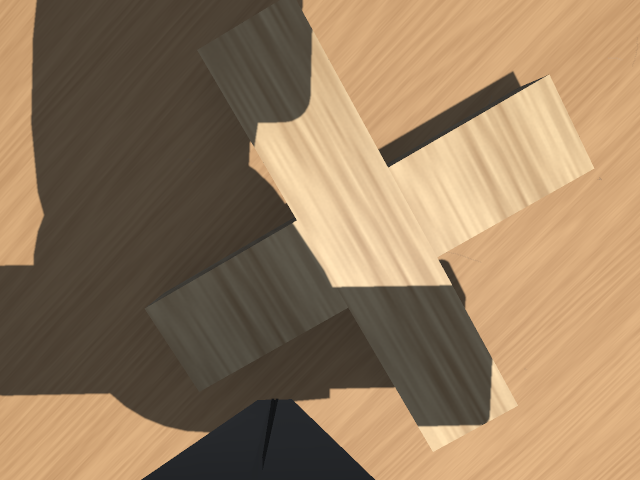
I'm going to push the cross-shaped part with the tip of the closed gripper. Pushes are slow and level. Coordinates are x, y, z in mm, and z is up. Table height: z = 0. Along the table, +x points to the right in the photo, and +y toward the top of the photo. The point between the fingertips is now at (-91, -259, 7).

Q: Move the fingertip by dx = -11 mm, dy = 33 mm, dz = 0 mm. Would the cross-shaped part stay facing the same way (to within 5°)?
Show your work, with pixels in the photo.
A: The push goes from (275, 409) to (235, 298).
In the photo, it goes mostly up.
The center of mass is at (363, 235).
The push's line passes left of the center of mass.
Pushing up, left of the center of mass, turns it clockwise.
Answer: No.
